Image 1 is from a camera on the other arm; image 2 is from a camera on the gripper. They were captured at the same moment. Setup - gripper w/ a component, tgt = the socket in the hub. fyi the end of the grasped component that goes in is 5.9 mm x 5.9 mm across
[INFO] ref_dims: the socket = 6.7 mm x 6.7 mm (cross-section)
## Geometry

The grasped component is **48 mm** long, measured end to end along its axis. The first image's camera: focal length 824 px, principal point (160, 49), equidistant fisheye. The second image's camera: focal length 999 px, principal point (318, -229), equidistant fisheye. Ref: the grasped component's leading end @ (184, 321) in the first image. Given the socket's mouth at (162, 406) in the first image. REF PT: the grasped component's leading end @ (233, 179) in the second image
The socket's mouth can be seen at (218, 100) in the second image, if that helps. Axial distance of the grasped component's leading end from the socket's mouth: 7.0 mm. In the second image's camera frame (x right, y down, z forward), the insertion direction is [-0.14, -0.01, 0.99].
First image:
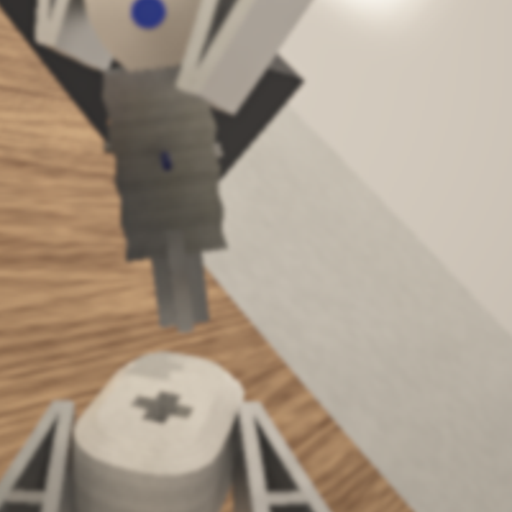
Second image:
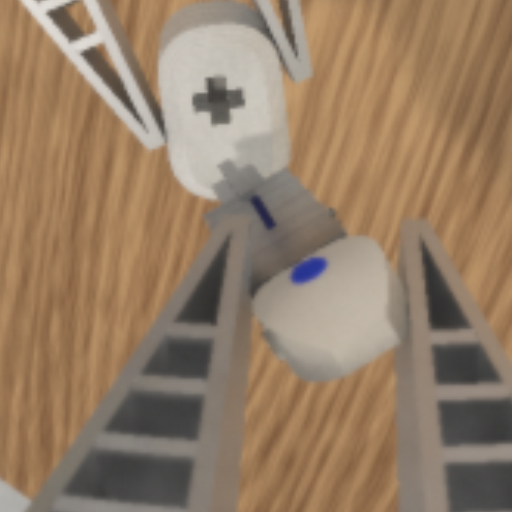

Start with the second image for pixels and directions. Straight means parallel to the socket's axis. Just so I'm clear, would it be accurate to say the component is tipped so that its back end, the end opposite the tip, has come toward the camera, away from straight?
Yes
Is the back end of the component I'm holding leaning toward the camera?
Yes.
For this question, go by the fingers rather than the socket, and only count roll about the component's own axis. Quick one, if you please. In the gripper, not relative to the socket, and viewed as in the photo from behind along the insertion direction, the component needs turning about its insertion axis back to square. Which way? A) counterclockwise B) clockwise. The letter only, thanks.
B
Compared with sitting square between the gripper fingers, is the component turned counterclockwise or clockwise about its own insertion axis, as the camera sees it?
Counterclockwise
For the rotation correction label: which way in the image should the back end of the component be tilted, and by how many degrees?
Left, 10°
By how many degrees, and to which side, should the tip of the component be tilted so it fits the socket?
10° to the right
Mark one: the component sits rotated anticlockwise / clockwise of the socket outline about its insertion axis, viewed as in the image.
anticlockwise
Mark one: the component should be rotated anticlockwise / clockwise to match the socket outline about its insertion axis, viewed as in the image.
clockwise
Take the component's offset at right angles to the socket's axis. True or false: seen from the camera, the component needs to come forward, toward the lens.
True
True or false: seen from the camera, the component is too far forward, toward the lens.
False
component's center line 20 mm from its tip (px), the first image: (165, 161)
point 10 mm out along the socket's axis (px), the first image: (169, 329)
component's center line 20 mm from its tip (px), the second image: (276, 235)
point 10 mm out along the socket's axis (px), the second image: (222, 127)
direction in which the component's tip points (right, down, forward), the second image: [-0.31, 0.08, 0.95]
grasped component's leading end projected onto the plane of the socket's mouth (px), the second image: (230, 159)
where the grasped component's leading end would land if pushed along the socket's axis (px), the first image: (179, 372)
